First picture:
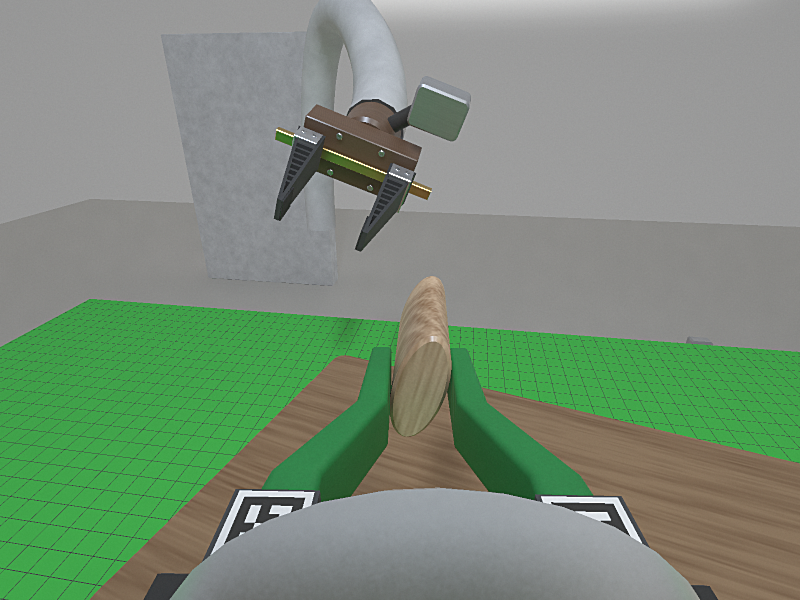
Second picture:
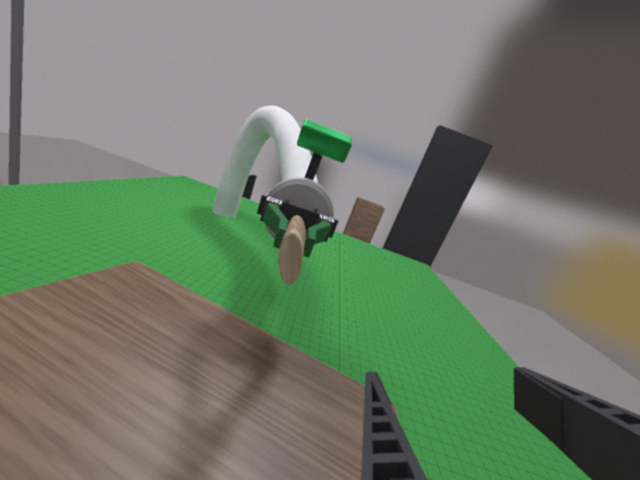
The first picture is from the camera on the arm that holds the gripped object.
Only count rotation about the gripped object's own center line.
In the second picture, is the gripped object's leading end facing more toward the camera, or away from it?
toward

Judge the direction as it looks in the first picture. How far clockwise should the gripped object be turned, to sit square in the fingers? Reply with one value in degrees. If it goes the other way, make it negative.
-14.1

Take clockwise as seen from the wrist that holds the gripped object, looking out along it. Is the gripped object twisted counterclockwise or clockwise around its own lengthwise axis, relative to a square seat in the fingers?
clockwise

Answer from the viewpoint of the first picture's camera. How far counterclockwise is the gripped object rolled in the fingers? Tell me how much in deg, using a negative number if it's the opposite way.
-14.1

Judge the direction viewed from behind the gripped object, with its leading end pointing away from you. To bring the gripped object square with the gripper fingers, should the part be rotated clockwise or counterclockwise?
counterclockwise
